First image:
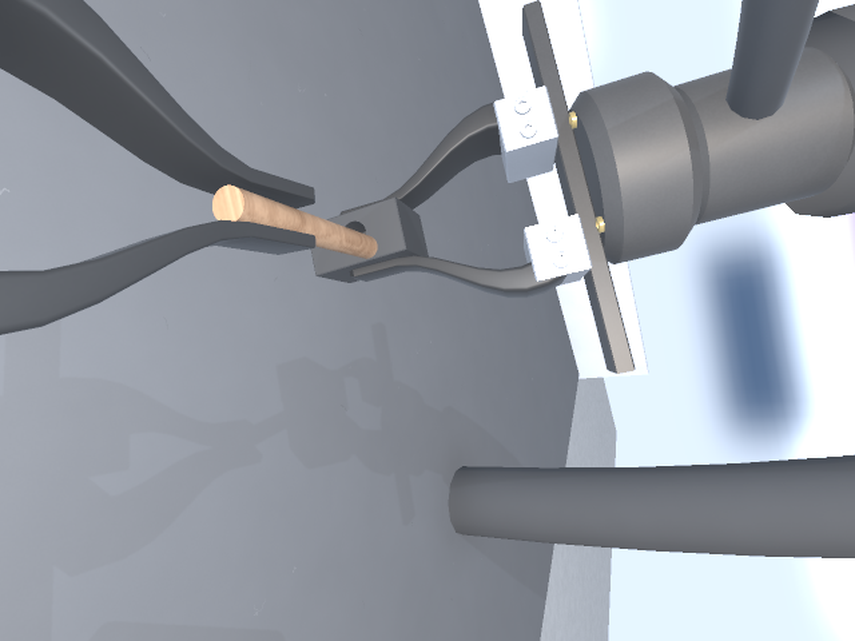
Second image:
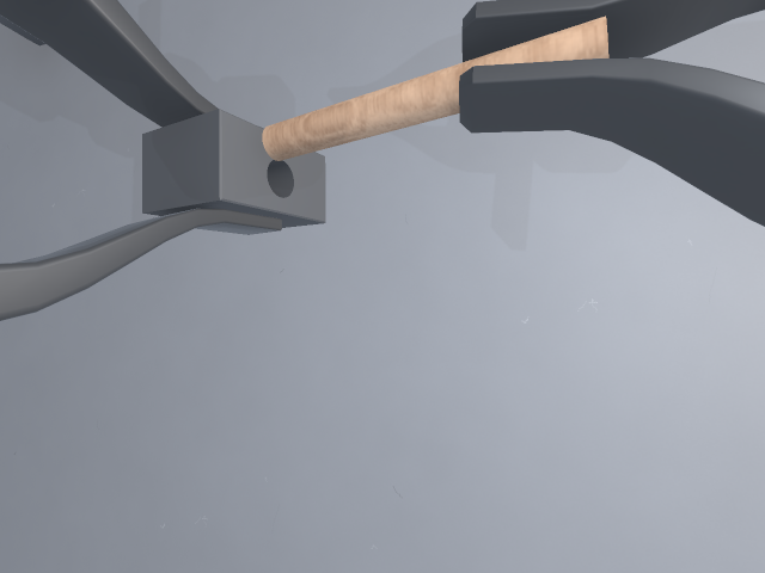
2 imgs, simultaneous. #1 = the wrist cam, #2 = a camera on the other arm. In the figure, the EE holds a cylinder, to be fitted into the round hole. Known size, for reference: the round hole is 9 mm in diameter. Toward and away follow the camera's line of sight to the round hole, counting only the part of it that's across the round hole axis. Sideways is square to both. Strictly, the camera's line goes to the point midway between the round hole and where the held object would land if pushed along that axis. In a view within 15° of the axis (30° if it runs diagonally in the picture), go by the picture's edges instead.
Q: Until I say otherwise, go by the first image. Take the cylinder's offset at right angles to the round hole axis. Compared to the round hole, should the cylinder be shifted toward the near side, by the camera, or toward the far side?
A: Toward the far side, 7.5 mm.

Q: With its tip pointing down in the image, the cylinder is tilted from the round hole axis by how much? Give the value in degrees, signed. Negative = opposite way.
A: -2

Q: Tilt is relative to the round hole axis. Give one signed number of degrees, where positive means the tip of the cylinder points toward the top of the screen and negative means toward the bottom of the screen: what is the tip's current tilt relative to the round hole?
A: 2

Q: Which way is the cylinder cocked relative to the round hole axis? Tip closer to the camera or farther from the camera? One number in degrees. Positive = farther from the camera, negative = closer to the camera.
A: 1

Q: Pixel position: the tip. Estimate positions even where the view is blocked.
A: (366, 247)

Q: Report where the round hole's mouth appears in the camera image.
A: (354, 234)

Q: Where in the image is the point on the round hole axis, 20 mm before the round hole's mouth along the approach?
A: (324, 220)

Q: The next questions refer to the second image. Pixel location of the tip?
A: (274, 143)

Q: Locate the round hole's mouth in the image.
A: (281, 178)

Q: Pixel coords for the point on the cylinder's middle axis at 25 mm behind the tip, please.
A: (372, 114)

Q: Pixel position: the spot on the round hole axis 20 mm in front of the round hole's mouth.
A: (352, 165)

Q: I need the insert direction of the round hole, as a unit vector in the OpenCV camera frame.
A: [-0.87, 0.02, 0.49]

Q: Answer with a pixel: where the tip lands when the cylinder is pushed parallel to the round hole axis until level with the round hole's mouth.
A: (266, 145)

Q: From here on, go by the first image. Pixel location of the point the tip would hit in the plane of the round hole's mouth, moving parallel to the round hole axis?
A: (370, 248)
